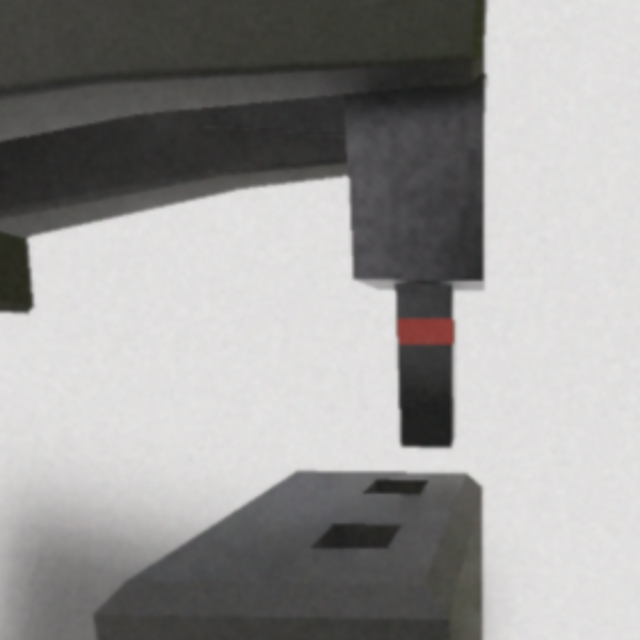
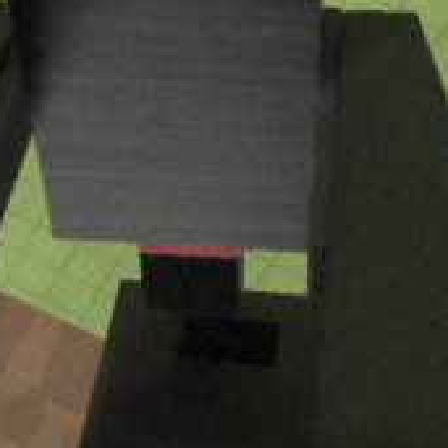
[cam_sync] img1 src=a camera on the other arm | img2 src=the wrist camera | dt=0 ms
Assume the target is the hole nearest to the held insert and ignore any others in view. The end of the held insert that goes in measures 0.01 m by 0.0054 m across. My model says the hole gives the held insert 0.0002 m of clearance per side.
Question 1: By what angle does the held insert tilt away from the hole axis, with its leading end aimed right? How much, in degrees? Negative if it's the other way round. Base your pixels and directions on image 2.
0.6
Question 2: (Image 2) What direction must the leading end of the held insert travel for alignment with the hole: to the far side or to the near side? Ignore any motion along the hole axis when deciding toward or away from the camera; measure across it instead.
near side
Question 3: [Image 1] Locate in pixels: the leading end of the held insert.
(429, 444)
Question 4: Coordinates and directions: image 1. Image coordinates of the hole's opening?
(397, 486)
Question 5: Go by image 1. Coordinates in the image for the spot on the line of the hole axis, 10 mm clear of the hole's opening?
(393, 381)
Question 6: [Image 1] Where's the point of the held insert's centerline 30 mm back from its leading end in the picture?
(422, 101)
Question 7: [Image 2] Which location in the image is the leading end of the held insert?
(195, 293)
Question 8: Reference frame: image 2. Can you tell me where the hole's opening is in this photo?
(229, 340)
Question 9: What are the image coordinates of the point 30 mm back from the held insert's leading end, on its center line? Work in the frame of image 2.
(181, 87)
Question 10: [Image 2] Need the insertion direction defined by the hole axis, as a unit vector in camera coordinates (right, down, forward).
[-0.03, 0.73, 0.68]
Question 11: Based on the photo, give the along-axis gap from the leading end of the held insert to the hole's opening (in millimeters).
3.8 mm
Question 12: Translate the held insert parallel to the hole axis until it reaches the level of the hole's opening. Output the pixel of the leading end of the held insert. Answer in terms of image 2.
(196, 314)
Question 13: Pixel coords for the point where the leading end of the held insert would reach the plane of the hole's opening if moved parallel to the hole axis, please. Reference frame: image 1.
(429, 481)
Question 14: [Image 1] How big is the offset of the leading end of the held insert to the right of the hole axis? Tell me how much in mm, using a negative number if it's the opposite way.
3.4
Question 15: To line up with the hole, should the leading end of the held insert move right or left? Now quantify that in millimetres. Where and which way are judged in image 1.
left, 3.4 mm
